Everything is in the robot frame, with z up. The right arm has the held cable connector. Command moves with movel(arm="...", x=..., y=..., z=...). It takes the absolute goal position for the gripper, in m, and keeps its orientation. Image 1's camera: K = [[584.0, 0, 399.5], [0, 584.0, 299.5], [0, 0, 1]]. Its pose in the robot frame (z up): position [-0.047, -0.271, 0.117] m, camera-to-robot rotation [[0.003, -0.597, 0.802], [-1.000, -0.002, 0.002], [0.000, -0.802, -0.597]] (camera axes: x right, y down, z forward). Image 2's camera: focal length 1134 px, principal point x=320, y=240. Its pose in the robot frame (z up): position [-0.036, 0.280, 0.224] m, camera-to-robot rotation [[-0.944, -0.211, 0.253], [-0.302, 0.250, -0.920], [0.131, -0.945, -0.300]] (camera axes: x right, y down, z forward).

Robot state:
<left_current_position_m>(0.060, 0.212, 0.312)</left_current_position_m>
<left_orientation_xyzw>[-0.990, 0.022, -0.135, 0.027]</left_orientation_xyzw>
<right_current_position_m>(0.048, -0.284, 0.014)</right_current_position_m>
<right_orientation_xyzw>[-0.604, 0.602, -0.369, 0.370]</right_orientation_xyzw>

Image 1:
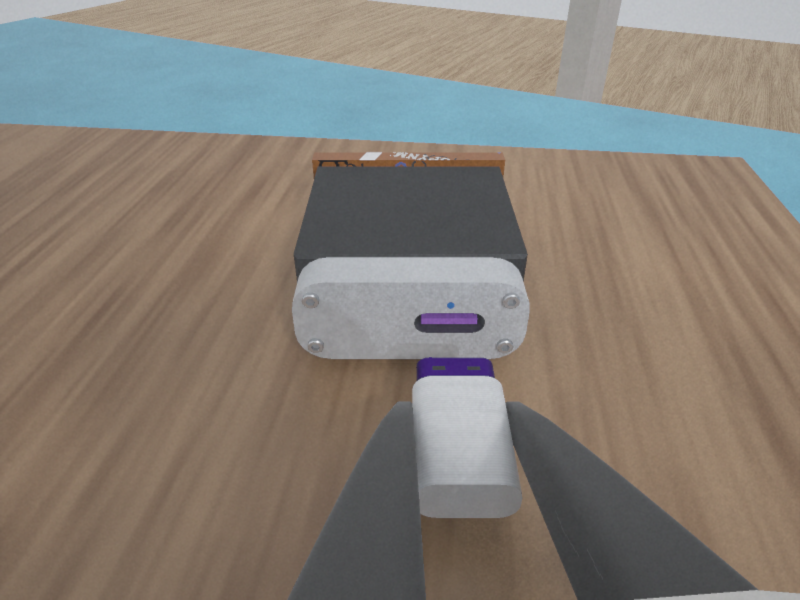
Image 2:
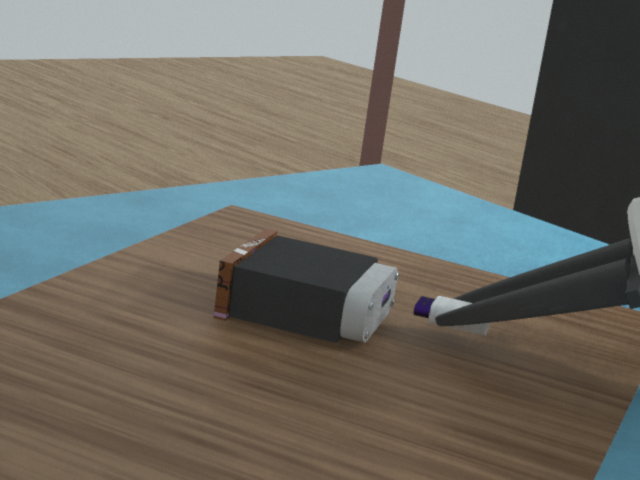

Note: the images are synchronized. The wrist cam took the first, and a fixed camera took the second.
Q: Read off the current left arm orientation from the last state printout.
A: [-0.990, 0.022, -0.135, 0.027]
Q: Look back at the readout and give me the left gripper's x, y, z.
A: (0.060, 0.212, 0.312)
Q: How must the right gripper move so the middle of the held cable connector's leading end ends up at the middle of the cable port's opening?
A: movel(arm="right", x=0.065, y=-0.284, z=0.014)
